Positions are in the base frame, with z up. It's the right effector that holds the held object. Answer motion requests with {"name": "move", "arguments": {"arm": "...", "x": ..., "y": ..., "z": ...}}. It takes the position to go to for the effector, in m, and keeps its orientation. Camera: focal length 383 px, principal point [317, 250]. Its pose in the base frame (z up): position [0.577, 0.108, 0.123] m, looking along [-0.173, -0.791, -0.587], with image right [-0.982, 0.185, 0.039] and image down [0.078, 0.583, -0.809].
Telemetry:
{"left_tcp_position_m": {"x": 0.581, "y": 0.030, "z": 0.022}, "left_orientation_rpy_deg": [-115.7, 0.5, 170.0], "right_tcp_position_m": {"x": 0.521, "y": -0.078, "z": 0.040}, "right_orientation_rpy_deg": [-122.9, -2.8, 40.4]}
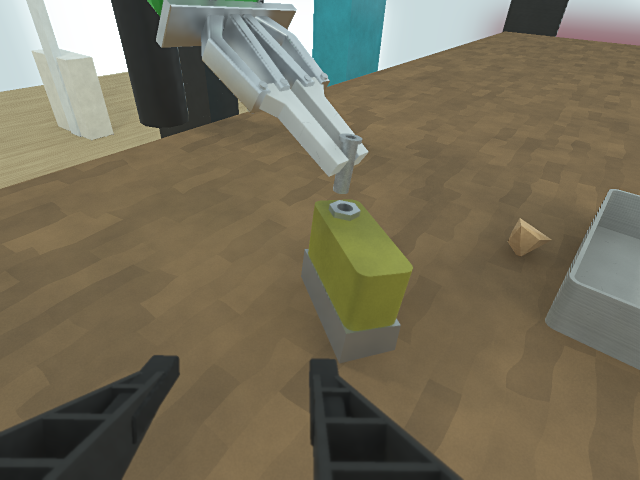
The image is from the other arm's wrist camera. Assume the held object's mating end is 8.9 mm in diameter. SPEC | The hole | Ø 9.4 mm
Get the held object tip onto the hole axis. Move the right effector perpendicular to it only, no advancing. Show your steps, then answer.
Now at {"x": 0.521, "y": -0.078, "z": 0.040}
Move by {"x": -0.003, "y": 0.003, "z": 0.000}
x: 0.521 - 0.003 = 0.518
y: -0.078 + 0.003 = -0.075
z: 0.040 + 0.000 = 0.040
Answer: {"name": "move", "arguments": {"arm": "right", "x": 0.518, "y": -0.075, "z": 0.040}}
